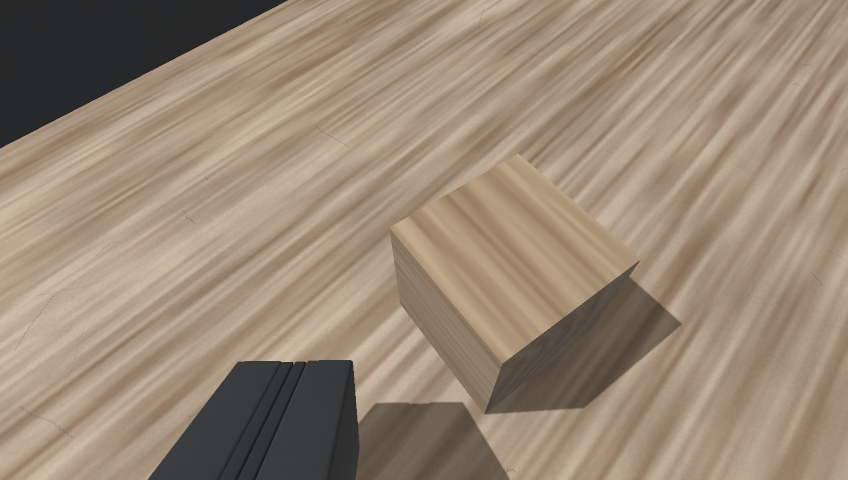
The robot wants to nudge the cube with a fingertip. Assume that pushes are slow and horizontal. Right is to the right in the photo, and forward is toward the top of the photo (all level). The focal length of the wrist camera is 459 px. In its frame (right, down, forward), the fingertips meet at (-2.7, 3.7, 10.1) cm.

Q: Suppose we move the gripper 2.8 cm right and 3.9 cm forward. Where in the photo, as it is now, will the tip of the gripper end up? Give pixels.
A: (425, 255)

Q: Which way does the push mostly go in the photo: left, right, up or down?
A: up

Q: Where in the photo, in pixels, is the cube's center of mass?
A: (501, 285)

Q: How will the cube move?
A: It slides, and turns clockwise by about 30° (seen from above).
